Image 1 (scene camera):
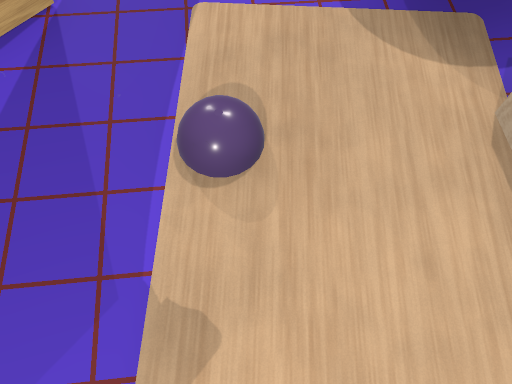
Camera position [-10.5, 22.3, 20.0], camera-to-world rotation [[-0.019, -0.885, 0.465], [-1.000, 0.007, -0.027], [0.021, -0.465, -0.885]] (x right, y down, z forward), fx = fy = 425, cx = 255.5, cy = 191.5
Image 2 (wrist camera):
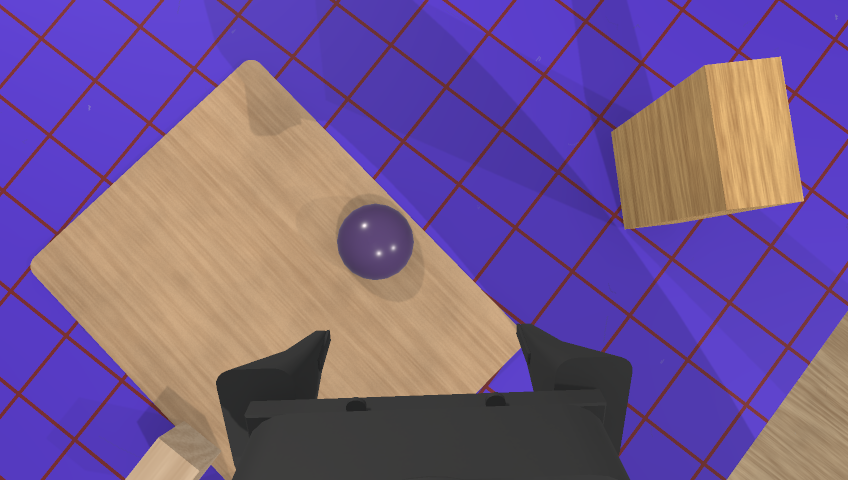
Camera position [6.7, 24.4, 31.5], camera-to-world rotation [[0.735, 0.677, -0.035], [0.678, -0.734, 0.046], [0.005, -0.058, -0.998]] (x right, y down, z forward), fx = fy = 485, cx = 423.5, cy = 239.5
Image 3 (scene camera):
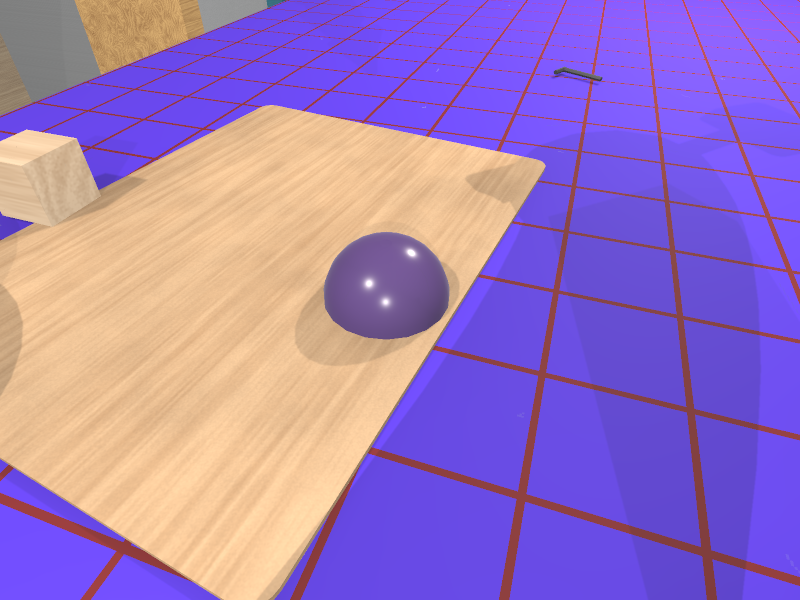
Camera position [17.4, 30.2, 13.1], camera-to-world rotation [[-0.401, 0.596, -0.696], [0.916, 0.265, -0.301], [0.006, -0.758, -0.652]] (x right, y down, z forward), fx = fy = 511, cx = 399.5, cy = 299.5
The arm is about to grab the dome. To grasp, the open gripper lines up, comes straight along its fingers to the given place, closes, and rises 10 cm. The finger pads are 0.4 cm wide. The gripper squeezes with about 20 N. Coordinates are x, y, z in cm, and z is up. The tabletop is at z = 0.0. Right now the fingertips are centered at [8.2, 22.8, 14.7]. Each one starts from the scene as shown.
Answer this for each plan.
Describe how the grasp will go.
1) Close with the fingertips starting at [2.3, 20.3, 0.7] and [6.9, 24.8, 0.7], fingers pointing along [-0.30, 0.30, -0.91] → It slips out as the fingers close.
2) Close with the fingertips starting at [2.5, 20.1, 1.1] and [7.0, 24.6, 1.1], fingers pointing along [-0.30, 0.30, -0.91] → It slips out as the fingers close.
